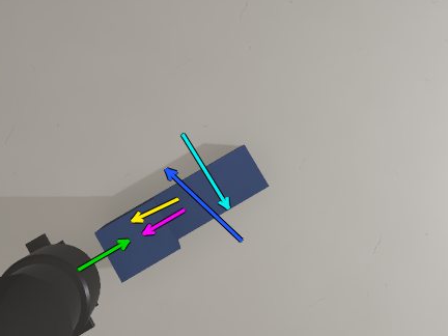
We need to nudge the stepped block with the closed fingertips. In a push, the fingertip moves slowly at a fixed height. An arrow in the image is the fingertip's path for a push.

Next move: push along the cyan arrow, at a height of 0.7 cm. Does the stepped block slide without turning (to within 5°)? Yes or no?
No
